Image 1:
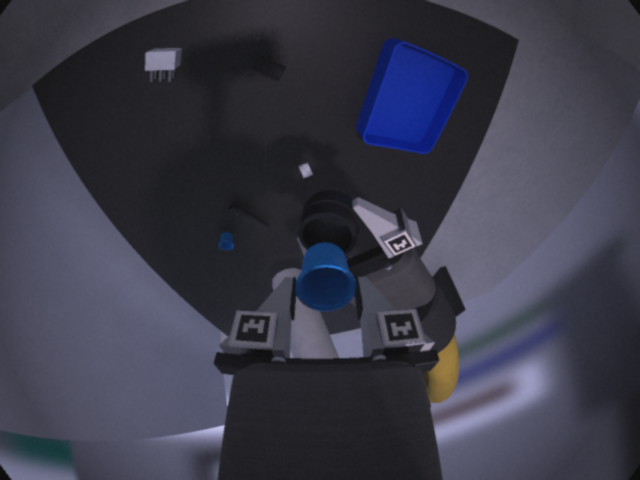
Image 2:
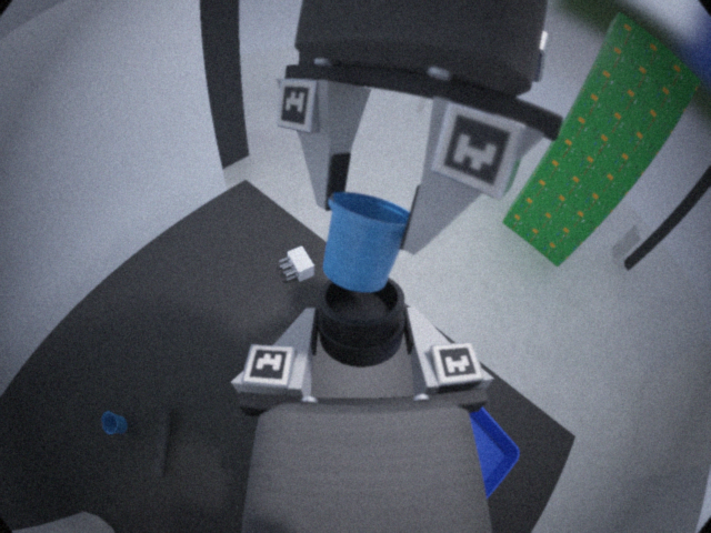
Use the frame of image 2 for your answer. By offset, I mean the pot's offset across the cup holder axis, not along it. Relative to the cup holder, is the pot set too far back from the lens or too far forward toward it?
Too far forward toward the lens, 4.4 mm.

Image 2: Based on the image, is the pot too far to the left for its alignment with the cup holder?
Yes

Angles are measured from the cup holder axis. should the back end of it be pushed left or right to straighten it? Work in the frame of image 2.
left

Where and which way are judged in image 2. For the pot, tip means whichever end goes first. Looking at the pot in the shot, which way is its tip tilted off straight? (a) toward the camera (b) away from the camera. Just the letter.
a

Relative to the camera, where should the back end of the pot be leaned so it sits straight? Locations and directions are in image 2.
Toward the camera
